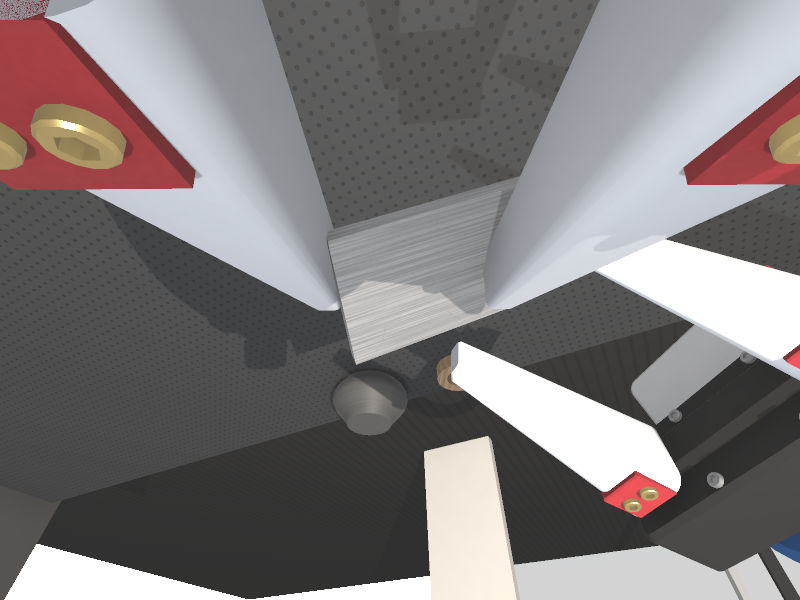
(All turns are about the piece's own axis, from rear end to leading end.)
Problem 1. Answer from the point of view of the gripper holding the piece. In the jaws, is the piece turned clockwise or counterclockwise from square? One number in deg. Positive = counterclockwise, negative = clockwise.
22

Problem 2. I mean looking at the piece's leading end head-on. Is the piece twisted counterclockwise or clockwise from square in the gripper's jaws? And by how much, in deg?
Clockwise, 22 degrees

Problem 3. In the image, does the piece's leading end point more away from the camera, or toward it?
Away
